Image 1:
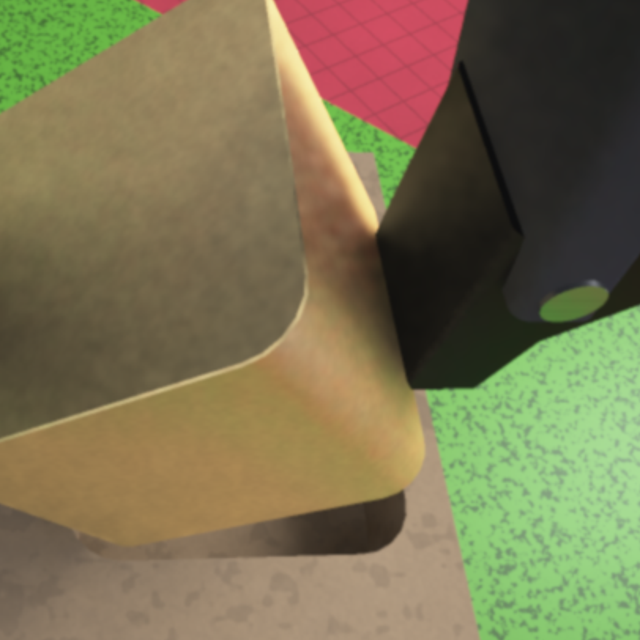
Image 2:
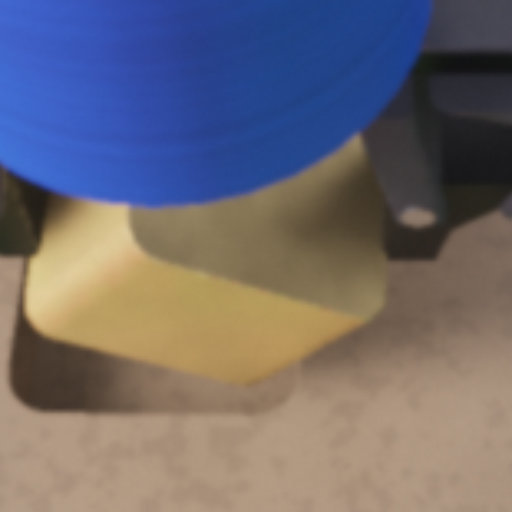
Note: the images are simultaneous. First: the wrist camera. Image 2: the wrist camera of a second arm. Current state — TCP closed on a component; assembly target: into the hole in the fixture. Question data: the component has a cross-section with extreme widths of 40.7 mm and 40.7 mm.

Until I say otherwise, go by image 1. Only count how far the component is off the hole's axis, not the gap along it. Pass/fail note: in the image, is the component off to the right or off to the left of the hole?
Off to the left

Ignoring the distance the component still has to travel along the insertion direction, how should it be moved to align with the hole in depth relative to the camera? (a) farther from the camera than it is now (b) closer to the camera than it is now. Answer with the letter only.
a

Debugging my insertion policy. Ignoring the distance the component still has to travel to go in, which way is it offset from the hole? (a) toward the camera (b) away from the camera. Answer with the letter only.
a

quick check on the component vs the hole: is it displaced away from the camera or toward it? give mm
toward the camera, 2 mm

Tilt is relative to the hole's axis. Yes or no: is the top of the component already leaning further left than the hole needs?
yes
